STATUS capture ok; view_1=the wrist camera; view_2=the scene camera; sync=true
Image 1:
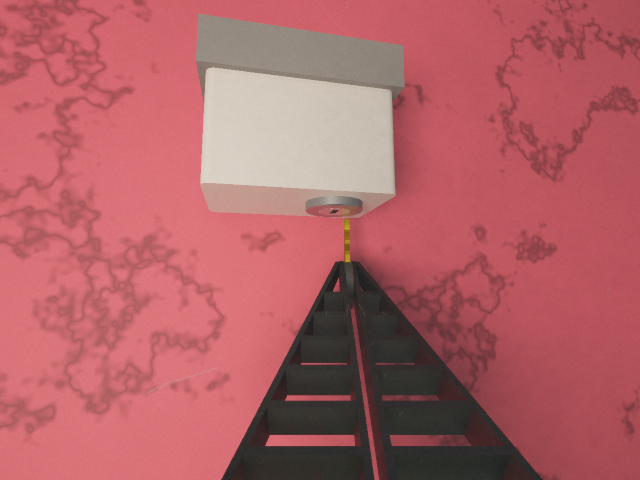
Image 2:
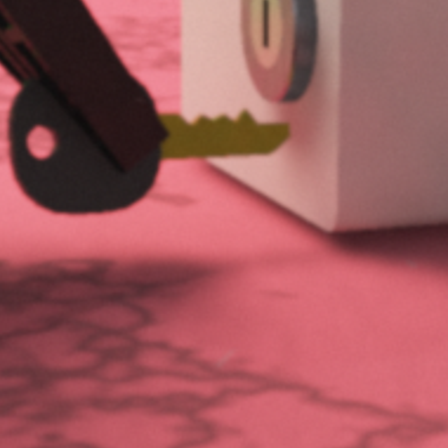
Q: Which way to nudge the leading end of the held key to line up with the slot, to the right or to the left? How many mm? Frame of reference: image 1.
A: Left, 5 mm
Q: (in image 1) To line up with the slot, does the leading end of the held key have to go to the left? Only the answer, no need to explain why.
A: Yes
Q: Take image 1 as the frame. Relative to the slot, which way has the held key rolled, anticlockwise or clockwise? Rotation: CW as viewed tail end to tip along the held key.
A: Anticlockwise
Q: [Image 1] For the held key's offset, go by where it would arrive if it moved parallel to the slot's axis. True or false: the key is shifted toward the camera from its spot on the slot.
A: False
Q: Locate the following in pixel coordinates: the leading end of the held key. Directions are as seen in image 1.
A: (346, 219)
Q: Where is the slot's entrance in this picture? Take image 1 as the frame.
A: (334, 211)
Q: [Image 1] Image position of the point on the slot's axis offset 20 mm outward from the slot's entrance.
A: (334, 261)
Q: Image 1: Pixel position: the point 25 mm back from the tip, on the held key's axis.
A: (347, 276)
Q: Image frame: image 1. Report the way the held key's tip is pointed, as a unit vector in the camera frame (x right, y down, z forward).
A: [0.00, -0.99, 0.15]
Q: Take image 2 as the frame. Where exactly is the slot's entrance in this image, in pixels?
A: (266, 23)
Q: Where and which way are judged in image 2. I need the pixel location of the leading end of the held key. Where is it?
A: (287, 129)
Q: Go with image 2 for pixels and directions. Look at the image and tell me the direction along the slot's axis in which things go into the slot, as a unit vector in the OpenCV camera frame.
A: [0.89, -0.08, 0.45]
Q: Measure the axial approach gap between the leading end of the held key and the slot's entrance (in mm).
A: 0 mm
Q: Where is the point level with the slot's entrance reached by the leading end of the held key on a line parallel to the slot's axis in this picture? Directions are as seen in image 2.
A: (288, 129)
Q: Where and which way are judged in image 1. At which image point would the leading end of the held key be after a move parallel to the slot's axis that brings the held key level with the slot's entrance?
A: (346, 219)
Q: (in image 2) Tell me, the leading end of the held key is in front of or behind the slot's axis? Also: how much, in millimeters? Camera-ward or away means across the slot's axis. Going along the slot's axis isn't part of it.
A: In front, 7 mm
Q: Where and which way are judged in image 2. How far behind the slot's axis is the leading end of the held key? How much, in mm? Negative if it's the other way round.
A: -7
